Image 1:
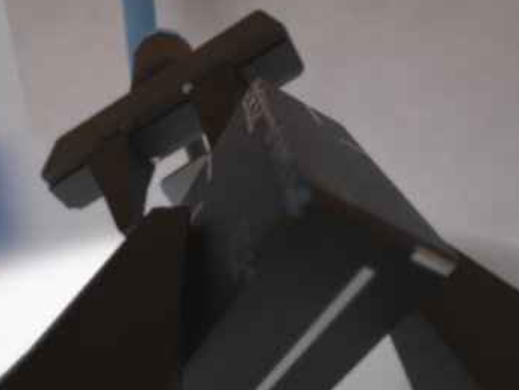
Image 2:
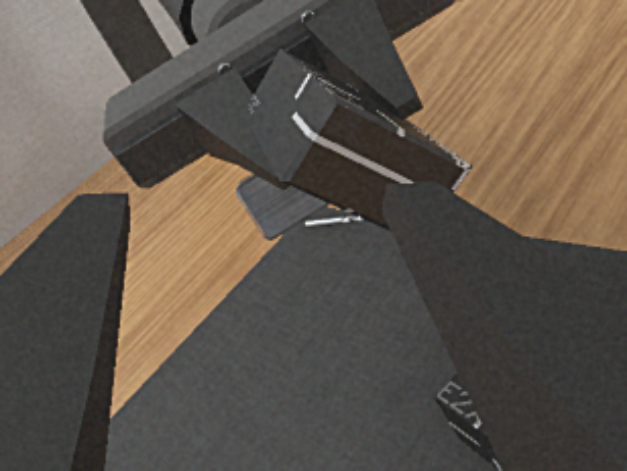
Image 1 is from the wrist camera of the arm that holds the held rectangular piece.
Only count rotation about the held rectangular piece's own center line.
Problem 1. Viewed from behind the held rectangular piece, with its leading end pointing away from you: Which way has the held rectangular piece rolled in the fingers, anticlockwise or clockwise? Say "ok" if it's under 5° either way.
clockwise
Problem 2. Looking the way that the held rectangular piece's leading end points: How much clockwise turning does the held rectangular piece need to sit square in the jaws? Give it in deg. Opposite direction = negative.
-31
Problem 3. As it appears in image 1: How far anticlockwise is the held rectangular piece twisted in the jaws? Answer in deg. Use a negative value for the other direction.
-31
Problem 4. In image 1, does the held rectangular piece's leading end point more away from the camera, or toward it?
away
